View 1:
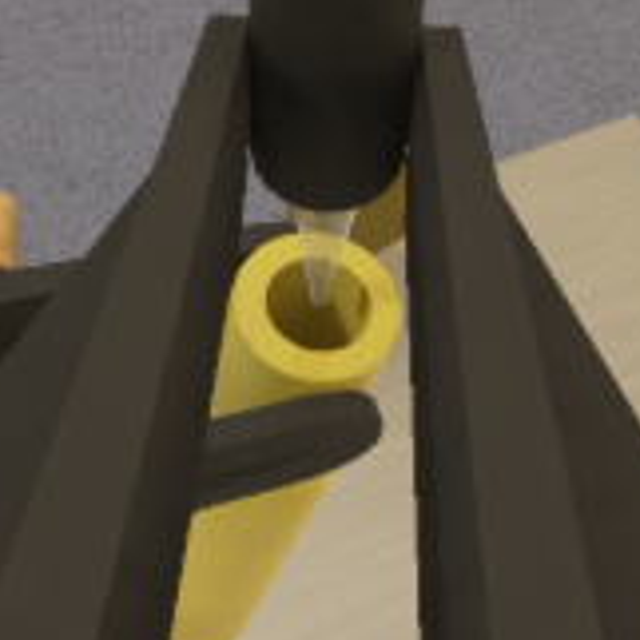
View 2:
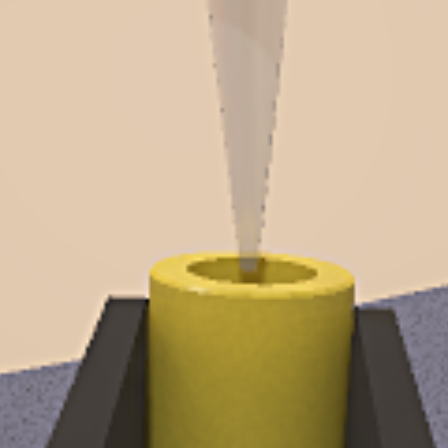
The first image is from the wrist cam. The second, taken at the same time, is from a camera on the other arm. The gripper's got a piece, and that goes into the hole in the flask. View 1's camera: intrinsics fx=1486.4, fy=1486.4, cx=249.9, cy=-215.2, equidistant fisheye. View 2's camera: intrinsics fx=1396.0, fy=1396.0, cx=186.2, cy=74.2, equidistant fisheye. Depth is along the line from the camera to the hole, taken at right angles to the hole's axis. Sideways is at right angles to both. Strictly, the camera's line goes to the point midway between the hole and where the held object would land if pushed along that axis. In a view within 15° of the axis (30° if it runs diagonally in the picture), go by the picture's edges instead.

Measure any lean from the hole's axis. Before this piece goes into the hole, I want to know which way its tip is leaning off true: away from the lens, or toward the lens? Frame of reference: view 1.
Away from the lens
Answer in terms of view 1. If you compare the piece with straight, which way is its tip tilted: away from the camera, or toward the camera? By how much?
Away from the camera, 3 degrees
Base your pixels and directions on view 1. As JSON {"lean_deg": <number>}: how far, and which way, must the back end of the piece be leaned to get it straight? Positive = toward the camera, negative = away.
{"lean_deg": -3}
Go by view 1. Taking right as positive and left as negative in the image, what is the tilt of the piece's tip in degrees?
9°
